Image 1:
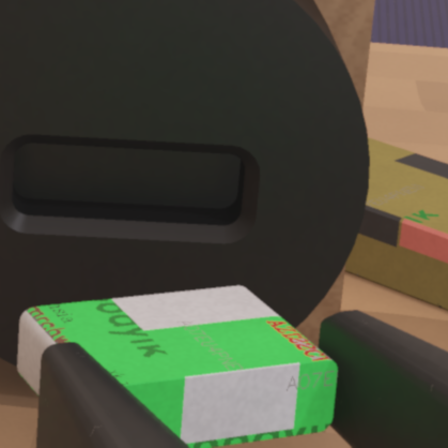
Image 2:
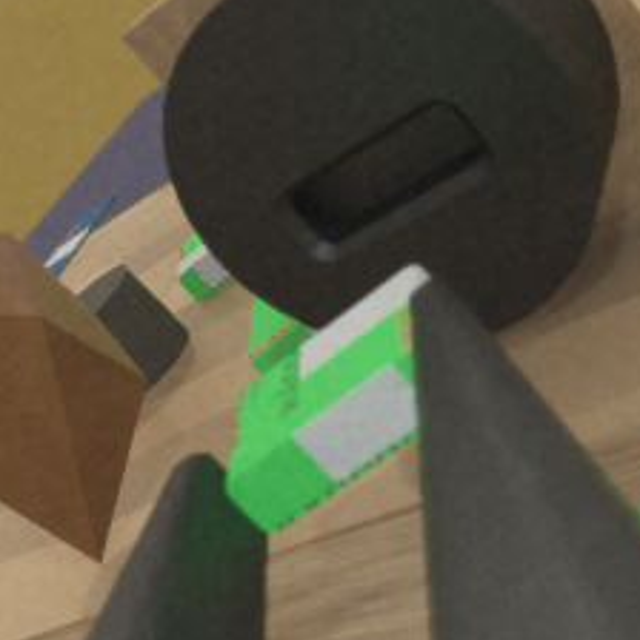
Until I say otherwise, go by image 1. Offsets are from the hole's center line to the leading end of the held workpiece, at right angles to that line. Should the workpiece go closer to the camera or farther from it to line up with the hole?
Closer
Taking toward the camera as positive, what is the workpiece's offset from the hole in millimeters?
-5.9 mm
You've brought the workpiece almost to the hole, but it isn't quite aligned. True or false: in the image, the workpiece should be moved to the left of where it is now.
False
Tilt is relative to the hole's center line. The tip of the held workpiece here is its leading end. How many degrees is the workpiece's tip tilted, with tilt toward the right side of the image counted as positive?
-21.2°
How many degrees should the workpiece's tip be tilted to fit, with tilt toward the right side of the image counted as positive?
21.2°
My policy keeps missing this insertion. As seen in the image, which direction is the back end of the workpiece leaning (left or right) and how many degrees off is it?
Right, 21.2 degrees
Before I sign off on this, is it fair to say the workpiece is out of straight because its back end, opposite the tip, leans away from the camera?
Yes
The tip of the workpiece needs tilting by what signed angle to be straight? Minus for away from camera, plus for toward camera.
-1.8°
